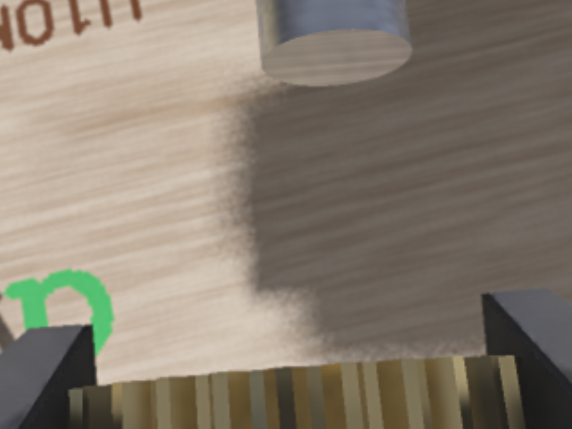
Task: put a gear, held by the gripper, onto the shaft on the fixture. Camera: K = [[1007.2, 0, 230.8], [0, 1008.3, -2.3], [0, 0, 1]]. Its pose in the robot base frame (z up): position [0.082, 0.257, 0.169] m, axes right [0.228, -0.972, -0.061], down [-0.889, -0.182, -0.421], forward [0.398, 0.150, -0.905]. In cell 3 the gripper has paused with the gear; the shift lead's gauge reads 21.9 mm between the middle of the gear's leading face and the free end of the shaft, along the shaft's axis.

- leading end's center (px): x=292, y=375
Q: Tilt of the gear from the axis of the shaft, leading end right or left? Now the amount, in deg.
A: 0°
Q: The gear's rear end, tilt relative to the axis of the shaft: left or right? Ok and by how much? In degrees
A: 0°
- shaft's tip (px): x=336, y=59
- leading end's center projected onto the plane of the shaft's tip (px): x=271, y=123
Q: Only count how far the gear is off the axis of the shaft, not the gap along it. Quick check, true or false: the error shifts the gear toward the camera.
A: False
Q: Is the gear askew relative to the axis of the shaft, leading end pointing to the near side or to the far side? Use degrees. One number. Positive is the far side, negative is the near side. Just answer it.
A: -3
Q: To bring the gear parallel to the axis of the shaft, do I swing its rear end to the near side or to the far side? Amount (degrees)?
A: 3° to the near side
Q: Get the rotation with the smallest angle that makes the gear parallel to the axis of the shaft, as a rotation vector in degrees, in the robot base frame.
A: [-1, 2, 0]
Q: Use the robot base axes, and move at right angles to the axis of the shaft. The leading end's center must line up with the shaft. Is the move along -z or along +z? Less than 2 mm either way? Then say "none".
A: +z
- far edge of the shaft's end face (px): x=336, y=85
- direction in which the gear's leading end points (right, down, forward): [-0.07, -0.92, 0.38]
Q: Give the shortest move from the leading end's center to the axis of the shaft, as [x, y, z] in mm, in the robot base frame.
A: [1.6, -5.3, 14.9]
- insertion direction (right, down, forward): [-0.06, -0.90, 0.42]
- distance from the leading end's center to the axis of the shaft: 15.9 mm
